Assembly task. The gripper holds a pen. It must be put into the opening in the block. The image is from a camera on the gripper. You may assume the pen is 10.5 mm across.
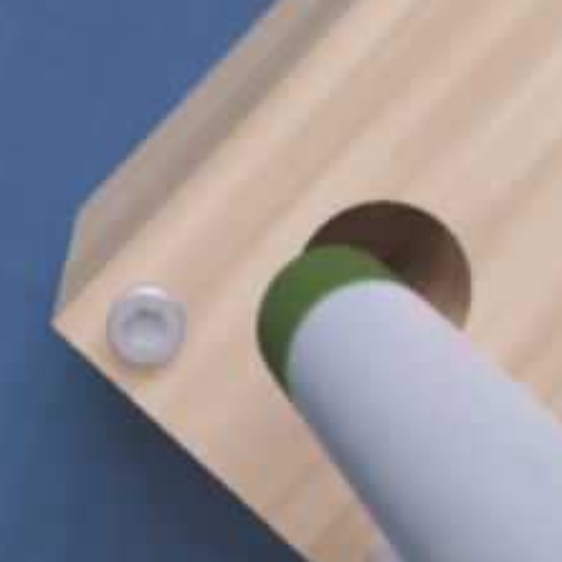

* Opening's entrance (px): x=382, y=290
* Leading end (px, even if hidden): x=326, y=318
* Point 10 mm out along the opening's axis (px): x=398, y=334
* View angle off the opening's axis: 19.8 degrees

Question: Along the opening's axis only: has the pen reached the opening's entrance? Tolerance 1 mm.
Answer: No
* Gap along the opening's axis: 21.5 mm
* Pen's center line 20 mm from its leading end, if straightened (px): x=359, y=443
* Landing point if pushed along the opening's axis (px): x=303, y=226

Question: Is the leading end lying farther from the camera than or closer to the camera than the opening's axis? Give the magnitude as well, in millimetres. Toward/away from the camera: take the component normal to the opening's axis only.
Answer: 7.2 mm closer

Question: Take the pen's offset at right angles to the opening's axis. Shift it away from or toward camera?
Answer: Away

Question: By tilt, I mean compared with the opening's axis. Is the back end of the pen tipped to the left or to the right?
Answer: right
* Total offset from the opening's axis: 8.5 mm
